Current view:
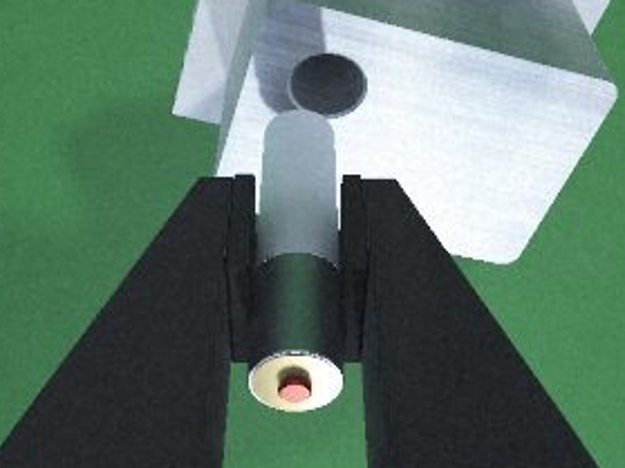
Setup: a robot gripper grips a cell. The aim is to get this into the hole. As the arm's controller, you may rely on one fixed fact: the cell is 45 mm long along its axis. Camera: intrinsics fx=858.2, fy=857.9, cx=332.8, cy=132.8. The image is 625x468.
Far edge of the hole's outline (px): [327, 116]
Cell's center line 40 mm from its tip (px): [296, 353]
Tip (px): [299, 136]
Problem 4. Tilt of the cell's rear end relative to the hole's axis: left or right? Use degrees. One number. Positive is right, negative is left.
-0.1
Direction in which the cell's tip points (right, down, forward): [-0.02, -0.60, 0.80]
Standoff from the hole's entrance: 4 mm
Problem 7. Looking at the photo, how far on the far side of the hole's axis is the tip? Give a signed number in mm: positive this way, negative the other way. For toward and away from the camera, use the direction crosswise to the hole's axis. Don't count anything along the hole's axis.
6
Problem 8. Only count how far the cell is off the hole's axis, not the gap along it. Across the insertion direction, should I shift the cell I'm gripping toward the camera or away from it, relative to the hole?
I should shift it toward the camera.
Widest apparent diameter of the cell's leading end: 68 px
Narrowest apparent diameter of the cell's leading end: 54 px
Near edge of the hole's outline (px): [327, 55]
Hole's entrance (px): [327, 87]
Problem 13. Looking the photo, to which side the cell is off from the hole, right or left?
Left
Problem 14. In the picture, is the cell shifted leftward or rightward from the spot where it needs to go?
It's shifted leftward.
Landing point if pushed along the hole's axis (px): [299, 118]
